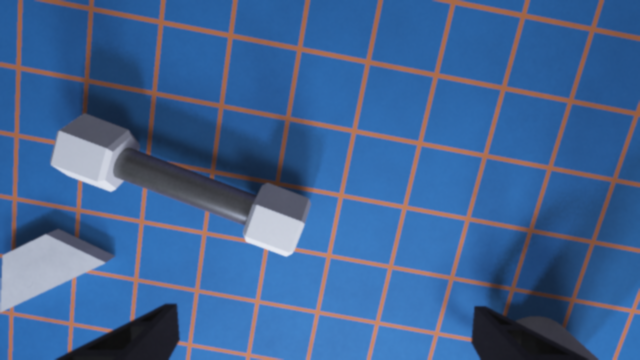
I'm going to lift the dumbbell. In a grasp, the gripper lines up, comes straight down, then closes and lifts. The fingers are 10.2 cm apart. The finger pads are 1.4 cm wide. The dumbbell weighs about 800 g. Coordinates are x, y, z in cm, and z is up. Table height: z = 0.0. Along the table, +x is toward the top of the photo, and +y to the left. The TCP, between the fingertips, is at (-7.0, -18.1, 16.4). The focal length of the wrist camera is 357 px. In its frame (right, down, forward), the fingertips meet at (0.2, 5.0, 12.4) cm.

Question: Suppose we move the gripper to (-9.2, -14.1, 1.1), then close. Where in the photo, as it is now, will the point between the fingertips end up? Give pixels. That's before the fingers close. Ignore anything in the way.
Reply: (274, 234)

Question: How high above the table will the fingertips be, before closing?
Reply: 1.1 cm

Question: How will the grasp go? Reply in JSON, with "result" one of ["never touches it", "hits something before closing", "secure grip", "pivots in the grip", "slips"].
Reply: {"result": "pivots in the grip"}

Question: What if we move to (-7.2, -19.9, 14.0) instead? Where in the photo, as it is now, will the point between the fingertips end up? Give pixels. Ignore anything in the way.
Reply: (368, 291)

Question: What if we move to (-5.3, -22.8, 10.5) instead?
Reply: (419, 223)

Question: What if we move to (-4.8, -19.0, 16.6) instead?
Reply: (353, 265)

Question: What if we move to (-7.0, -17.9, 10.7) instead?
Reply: (321, 257)

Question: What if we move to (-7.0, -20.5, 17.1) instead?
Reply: (397, 334)

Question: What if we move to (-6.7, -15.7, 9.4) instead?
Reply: (280, 242)

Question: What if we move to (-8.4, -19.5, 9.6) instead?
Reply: (352, 272)

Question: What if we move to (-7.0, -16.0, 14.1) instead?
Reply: (275, 290)
